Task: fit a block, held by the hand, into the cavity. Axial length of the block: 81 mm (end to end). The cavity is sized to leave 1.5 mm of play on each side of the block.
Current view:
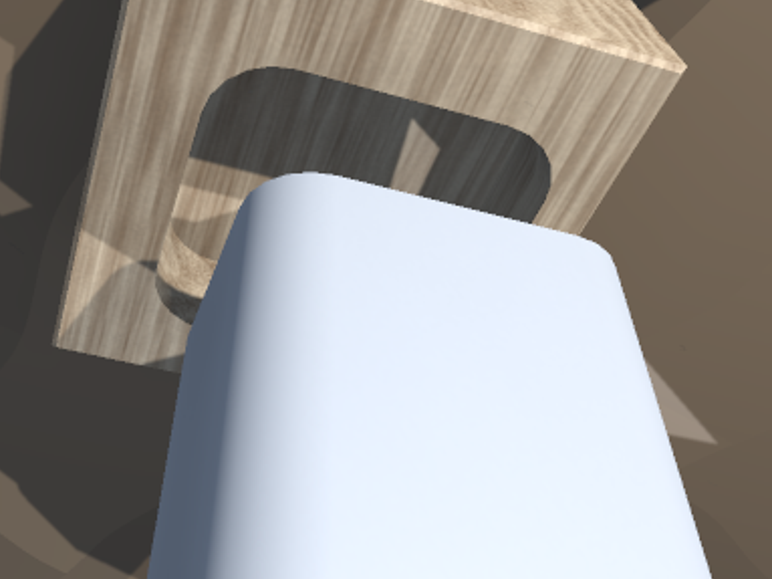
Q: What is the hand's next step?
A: Swing the block's tail end 3 degrees right and 10 degrees toward the camera, pivoting on its leading end. Shift the block 4.7 mm left and 1.7 mm toward the camera. Then slide it straight in.
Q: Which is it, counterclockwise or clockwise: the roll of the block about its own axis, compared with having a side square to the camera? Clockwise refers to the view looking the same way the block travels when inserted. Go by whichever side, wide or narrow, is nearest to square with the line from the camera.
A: Clockwise
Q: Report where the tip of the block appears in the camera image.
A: (383, 312)
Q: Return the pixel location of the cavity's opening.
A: (343, 237)
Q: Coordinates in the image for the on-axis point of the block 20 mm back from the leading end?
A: (389, 460)
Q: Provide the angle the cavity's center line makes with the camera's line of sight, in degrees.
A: 41
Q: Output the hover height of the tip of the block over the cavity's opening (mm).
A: 13.9
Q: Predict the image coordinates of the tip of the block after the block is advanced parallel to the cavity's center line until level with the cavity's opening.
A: (375, 243)
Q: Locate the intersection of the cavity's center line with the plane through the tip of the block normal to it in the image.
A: (347, 306)
